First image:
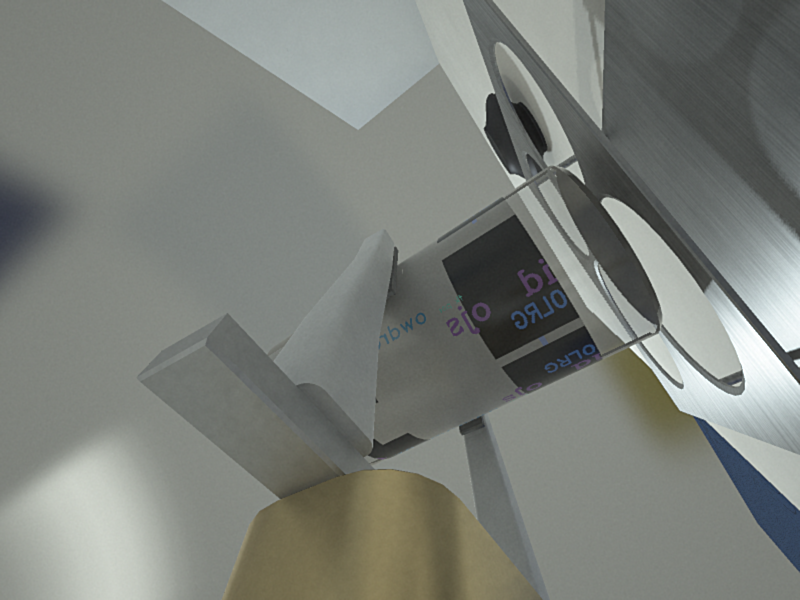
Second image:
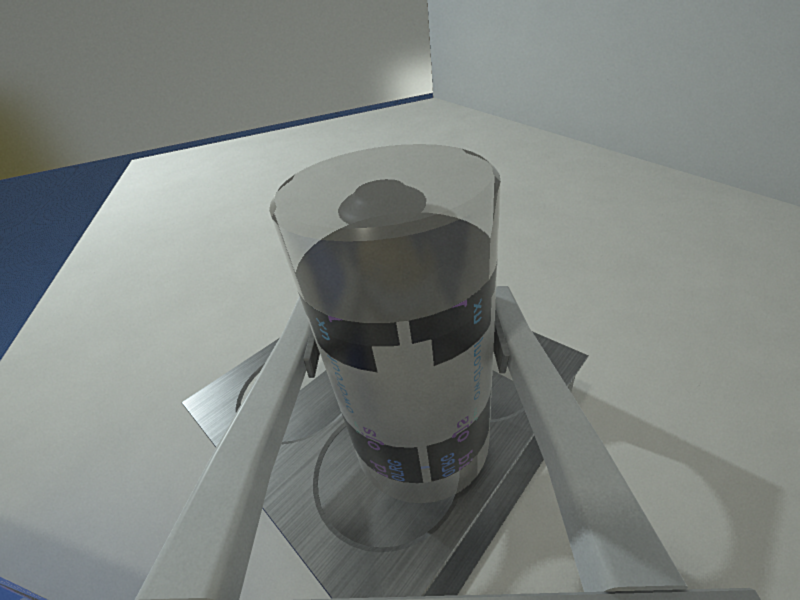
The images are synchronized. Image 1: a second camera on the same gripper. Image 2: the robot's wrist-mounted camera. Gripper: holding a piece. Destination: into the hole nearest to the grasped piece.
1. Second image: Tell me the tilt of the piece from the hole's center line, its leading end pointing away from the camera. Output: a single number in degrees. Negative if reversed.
0

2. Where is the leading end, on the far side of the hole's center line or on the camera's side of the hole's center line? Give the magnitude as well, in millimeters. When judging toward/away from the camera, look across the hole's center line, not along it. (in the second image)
far side, 7 mm

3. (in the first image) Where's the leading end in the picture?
(604,245)

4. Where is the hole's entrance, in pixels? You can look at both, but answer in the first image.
(656,290)

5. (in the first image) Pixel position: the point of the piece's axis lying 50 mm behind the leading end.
(470,320)

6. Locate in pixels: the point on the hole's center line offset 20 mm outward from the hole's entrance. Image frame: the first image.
(594,320)

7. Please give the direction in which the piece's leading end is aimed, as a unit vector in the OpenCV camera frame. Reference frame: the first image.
[0.81, -0.50, -0.30]

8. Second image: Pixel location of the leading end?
(422,437)

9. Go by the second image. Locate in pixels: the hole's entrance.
(387,466)

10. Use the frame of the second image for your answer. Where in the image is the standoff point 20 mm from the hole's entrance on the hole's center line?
(381,442)

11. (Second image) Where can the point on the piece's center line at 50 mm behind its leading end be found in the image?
(411,366)

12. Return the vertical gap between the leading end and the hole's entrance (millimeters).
6 mm

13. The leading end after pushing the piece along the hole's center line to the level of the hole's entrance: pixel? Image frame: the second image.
(423,443)

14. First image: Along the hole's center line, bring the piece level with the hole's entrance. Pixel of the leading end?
(621,236)
